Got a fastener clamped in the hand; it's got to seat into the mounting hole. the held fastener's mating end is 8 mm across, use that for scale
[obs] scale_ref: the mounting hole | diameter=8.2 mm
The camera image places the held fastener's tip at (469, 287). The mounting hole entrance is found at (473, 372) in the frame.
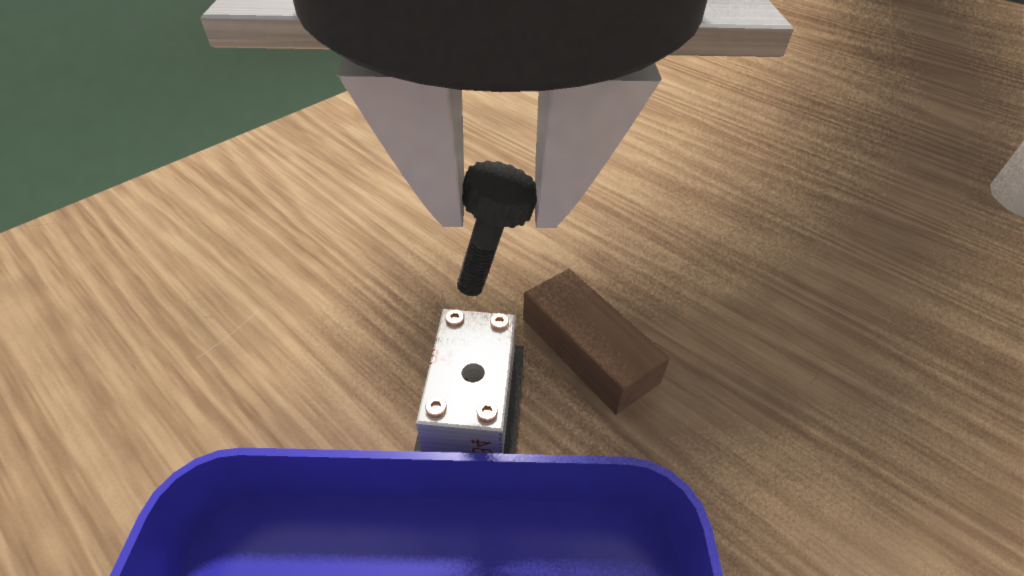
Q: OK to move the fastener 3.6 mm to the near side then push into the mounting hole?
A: Not yet. Swing the fastener's tail end 15.0 degrees left, pivoting on its tip. Then make that move, and guide it straight in.

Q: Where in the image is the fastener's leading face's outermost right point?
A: (482, 289)

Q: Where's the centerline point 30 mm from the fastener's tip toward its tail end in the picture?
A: (496, 205)

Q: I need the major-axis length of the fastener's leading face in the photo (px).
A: 26 px

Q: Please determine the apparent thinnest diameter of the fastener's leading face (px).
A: 18 px

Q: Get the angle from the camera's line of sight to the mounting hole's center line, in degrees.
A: 35.0 degrees

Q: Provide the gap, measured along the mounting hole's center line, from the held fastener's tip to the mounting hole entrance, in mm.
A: 37.9 mm

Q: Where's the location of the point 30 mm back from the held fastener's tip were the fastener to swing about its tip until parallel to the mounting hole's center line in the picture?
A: (465, 205)

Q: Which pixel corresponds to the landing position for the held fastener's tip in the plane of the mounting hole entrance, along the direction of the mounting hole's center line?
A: (473, 364)

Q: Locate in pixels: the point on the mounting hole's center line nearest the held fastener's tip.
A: (469, 296)
